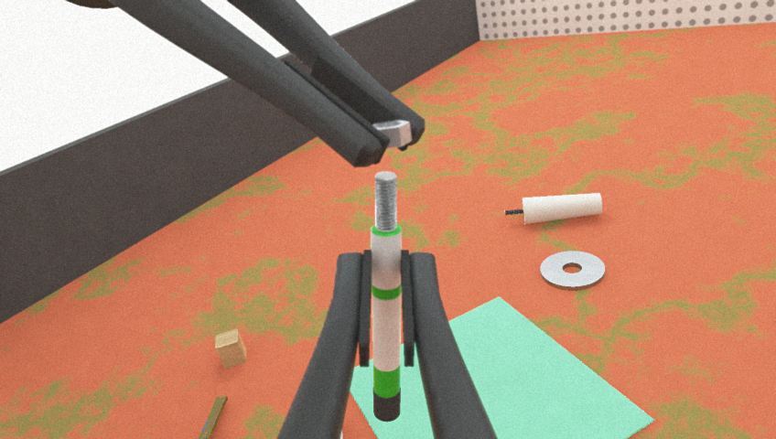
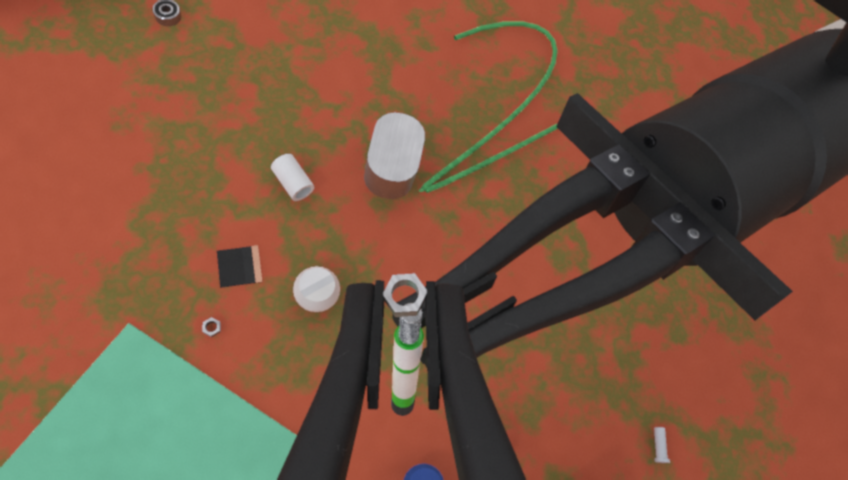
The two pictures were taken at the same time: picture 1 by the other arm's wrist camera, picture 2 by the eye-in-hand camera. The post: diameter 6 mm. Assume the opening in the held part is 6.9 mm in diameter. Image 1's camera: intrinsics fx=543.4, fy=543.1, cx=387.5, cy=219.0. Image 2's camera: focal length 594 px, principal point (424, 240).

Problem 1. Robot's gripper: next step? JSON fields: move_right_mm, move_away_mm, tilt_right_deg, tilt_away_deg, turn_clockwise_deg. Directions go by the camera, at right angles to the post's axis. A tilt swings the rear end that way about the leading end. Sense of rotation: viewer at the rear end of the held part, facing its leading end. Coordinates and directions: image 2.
{"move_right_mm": 1.9, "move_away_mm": -0.1, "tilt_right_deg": 1, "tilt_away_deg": 10, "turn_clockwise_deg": 0}
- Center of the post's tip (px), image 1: (385, 175)
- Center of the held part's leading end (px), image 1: (390, 144)
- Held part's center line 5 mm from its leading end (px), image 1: (388, 125)
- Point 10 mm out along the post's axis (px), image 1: (385, 139)
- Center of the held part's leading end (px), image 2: (405, 298)
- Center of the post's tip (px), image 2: (411, 312)
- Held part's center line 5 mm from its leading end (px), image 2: (405, 292)
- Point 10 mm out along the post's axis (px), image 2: (412, 296)
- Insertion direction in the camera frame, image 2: [-0.06, 0.52, 0.85]
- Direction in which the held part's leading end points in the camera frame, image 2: [-0.03, 0.37, 0.93]
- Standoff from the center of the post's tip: 0.81 cm
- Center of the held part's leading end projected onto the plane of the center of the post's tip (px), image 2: (404, 311)
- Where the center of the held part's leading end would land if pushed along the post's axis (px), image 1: (390, 173)
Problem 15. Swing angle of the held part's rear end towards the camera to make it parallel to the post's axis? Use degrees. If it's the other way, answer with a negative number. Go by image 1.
7
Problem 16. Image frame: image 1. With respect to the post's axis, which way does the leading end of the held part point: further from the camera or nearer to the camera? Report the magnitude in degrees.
7° nearer
